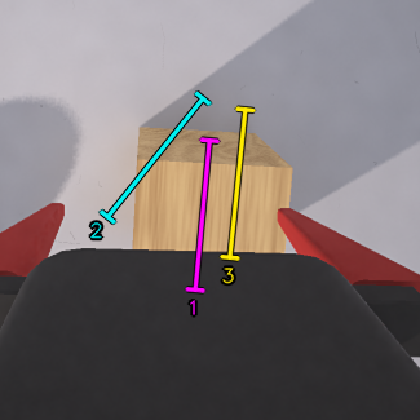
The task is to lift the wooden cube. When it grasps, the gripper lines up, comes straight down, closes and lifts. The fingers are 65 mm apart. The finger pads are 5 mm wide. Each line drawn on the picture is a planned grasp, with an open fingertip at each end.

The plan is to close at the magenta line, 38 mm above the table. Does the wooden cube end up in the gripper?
Yes
